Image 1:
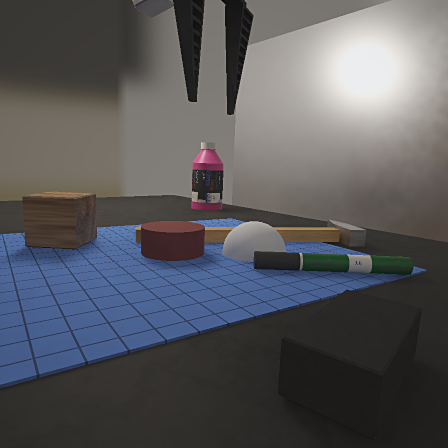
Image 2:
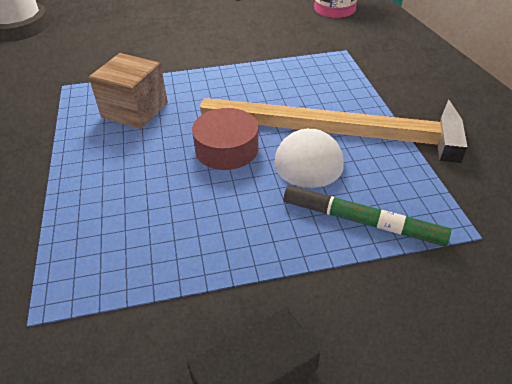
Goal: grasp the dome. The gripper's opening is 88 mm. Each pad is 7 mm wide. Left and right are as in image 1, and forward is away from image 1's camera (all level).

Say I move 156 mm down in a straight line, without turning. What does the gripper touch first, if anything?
The plastic cylinder
